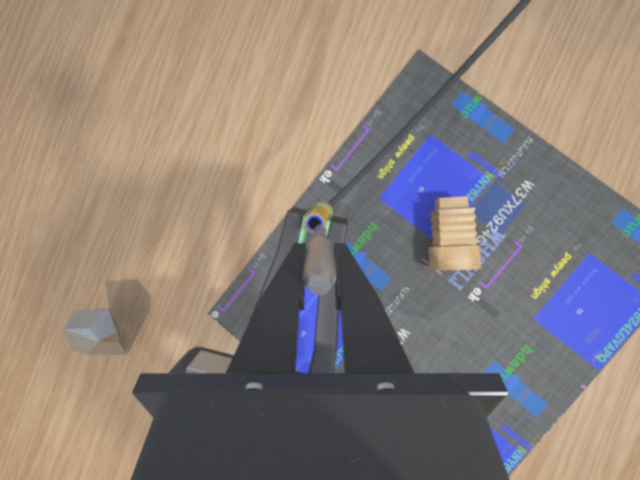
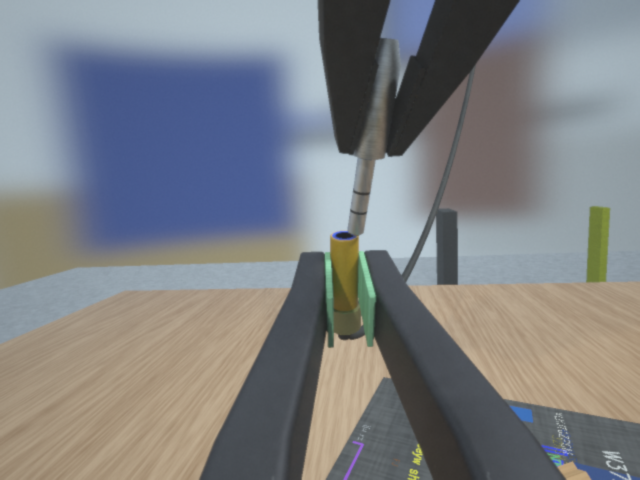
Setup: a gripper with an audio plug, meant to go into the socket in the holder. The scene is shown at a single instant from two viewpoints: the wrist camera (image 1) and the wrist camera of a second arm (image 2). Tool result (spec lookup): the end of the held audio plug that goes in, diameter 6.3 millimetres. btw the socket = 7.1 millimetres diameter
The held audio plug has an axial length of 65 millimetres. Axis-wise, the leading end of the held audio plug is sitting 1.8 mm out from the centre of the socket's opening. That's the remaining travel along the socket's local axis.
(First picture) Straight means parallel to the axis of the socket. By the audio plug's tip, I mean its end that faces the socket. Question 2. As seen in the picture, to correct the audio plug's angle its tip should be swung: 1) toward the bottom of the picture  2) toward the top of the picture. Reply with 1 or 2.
1

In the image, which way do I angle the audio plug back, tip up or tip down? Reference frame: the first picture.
Tip down

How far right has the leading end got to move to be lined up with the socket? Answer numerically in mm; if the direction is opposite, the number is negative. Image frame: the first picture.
-3.4

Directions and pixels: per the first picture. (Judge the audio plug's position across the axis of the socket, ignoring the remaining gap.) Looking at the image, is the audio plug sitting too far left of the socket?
No

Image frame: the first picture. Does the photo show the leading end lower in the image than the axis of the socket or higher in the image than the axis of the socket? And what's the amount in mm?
lower, 3.2 mm

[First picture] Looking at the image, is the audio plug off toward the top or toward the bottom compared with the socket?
It's off toward the bottom of the image.

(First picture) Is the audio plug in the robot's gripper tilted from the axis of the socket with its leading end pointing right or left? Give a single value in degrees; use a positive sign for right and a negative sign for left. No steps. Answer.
-6
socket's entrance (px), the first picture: x=314, y=223
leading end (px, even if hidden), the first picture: x=320, y=229
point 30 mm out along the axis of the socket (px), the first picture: x=306, y=234
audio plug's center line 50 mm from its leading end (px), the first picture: x=319, y=267
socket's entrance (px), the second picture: x=344, y=235
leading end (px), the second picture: x=355, y=233
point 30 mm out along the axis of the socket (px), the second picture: x=344, y=157
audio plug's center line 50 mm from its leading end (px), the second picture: x=376, y=92
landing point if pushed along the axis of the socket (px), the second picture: x=355, y=237
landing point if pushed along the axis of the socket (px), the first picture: x=320, y=229

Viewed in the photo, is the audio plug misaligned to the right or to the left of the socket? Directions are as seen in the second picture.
Right

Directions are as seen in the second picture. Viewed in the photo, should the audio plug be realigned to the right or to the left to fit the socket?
Left
